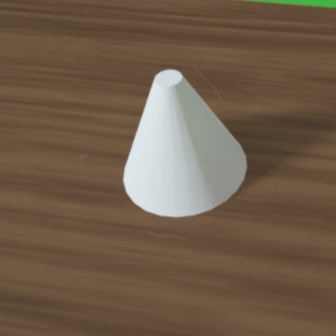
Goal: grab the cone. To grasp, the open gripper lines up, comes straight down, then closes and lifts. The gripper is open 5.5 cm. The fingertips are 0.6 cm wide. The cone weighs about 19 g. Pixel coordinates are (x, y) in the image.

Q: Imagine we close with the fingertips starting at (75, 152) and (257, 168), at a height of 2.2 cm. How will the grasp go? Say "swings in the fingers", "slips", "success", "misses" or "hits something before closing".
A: misses
